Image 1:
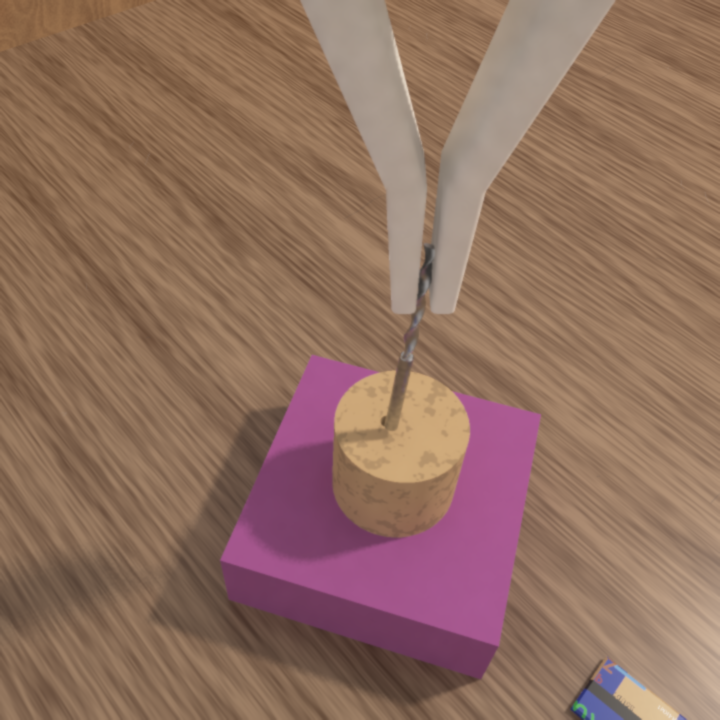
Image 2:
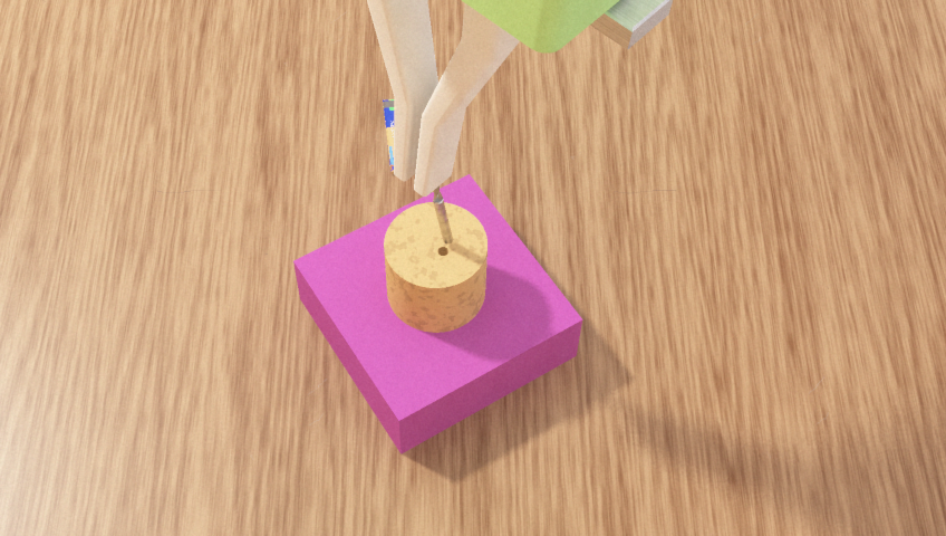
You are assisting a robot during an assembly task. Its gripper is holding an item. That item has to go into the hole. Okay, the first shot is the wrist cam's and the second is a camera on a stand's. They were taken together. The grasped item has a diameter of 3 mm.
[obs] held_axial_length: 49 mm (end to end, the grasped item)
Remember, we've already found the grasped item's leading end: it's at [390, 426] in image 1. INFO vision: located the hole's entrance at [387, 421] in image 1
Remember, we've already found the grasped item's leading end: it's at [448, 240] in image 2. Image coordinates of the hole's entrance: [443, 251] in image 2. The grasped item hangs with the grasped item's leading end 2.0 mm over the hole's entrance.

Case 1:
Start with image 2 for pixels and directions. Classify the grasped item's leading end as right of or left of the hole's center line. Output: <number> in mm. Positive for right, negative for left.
1.5

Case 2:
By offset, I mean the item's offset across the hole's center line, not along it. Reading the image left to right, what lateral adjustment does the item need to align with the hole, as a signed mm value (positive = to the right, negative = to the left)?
-1.5 mm
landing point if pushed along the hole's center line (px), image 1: [390, 432]
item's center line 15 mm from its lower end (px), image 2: [441, 213]
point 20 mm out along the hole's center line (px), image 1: [394, 366]
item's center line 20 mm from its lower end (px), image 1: [405, 362]
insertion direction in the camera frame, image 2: [-0.02, 0.54, 0.84]
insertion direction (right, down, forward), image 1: [-0.04, 0.63, 0.77]

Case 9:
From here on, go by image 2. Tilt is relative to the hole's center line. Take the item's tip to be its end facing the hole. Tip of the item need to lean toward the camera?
Yes

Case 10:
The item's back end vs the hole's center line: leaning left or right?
left
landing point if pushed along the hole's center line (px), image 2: [448, 244]
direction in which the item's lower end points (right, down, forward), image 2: [0.12, 0.50, 0.86]
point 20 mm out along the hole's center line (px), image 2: [443, 212]

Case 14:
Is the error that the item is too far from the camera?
Yes

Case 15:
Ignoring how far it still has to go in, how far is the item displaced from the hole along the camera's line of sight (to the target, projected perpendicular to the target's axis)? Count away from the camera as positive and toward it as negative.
+2.6 mm

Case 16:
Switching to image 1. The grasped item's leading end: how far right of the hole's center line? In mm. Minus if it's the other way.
1.0

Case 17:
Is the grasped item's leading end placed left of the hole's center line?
no
